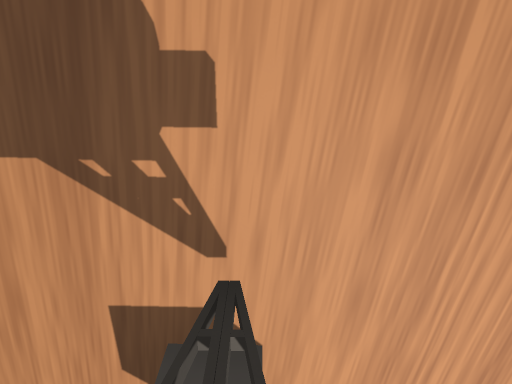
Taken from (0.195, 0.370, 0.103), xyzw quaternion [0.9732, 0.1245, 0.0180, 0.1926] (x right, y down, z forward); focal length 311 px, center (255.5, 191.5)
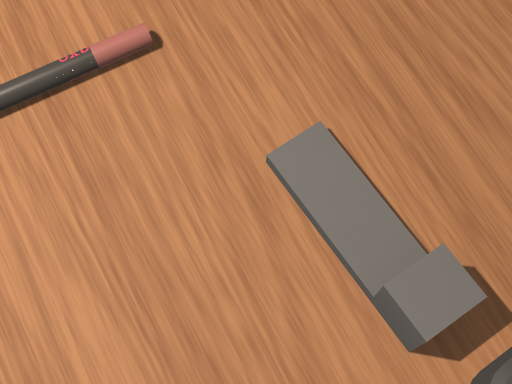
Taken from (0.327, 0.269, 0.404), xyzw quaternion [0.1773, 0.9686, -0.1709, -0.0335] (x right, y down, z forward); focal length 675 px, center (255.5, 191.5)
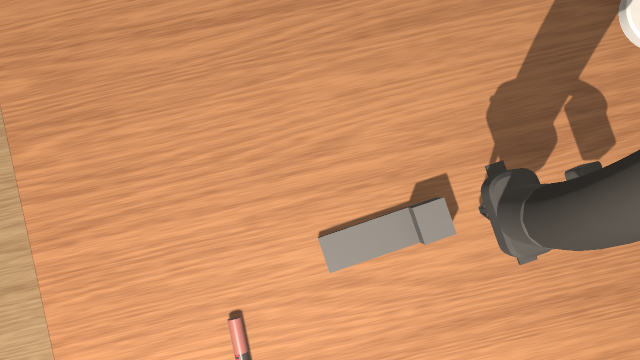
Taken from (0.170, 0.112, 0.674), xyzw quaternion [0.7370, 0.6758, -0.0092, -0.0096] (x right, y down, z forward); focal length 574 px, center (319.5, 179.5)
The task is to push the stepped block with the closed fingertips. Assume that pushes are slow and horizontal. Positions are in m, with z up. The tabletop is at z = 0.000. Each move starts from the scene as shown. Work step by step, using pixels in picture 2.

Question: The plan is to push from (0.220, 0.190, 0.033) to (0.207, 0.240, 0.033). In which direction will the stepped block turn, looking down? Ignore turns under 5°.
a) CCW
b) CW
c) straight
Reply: Center of mass: (386, 255)
Path: (379, 229) to (437, 304)
The line of the push goes through the center of mass.
That leaves almost no lever to turn it.
Answer: c

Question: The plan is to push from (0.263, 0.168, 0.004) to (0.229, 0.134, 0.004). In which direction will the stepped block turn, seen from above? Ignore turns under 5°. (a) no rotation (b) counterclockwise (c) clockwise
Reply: Center of mass: (386, 255)
Path: (292, 235) to (321, 168)
Looking along the push, its line passes 0.057 m left of the center of mass.
Pushing on the left turns it clockwise.
Answer: c

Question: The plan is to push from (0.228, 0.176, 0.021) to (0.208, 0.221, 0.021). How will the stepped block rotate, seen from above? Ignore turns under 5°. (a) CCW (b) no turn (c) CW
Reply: Center of mass: (386, 255)
Path: (354, 219) to (416, 277)
The line of the push goes through the center of mass.
That leaves almost no lever to turn it.
Answer: b

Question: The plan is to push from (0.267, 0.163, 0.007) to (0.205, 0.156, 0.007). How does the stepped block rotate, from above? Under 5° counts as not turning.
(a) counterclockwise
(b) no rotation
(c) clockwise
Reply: Center of mass: (386, 255)
Path: (283, 229) to (370, 185)
Looking along the push, its line passes 0.045 m left of the center of mass.
Pushing on the left turns it clockwise.
Answer: c

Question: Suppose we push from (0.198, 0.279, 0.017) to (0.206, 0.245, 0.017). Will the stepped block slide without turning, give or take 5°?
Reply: Center of mass: (386, 255)
Path: (475, 367) to (434, 315)
The line of the push goes through the center of mass.
That leaves almost no lever to turn it.
Answer: Yes.
